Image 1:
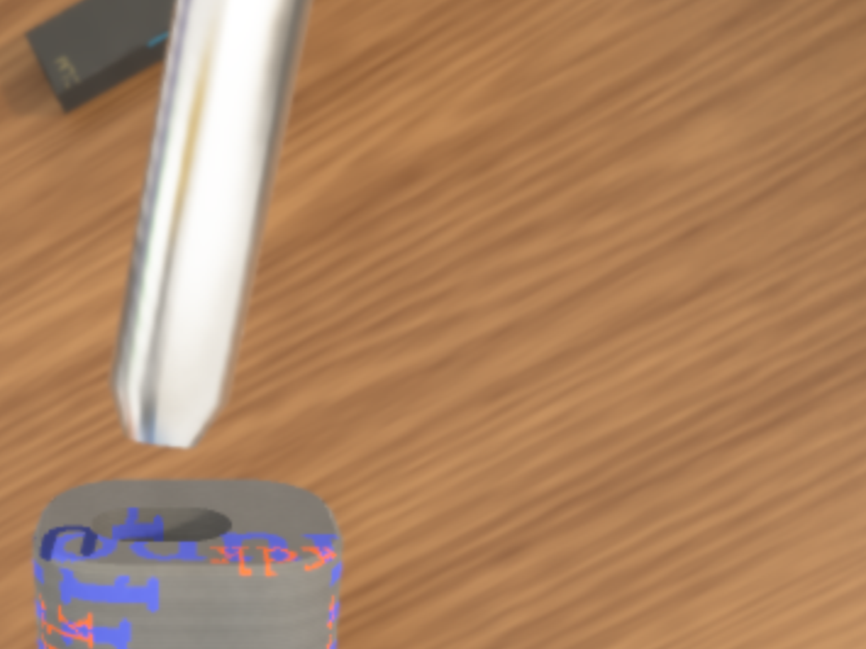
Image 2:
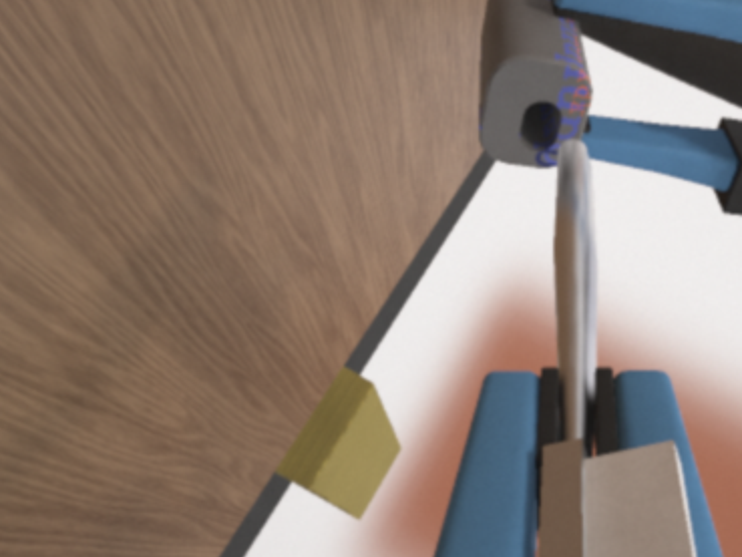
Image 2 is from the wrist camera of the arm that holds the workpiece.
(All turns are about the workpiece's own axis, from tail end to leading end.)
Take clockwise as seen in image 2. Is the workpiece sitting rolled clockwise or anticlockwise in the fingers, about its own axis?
Anticlockwise
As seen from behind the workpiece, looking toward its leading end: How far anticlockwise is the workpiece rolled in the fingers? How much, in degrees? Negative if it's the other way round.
15
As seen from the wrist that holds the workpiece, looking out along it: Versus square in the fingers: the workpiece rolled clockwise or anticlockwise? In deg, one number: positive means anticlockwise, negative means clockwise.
15
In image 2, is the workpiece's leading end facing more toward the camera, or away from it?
Away
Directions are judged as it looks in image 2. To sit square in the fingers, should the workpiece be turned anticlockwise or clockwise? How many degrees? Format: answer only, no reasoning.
15° clockwise
